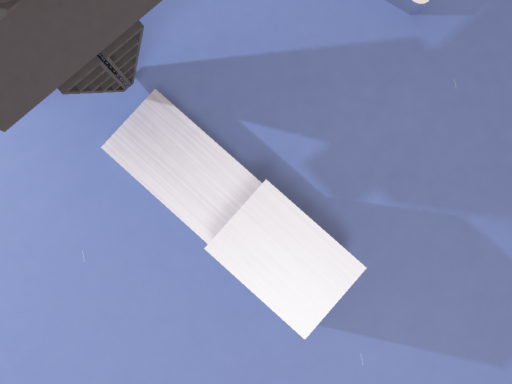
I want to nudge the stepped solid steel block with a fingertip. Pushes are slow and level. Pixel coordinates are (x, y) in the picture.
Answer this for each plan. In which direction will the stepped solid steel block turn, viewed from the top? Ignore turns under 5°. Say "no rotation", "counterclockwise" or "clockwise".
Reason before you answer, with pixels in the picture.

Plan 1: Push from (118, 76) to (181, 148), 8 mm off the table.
Center of mass: (251, 227)
The line of the push goes through the center of mass.
That leaves almost no lever to turn it.
Answer: no rotation
